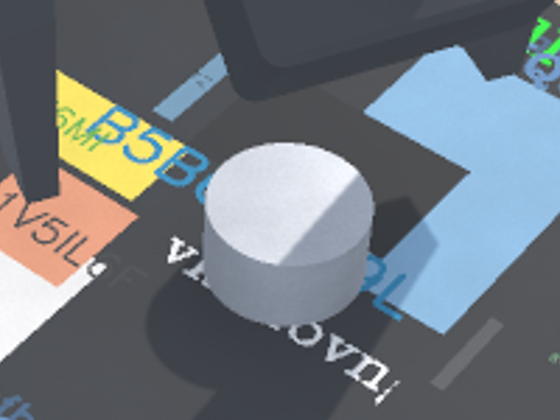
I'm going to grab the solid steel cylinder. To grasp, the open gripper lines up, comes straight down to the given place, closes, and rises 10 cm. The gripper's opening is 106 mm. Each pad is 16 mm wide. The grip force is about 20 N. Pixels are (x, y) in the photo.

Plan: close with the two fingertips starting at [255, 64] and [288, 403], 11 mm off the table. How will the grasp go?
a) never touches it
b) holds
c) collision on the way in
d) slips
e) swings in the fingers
b
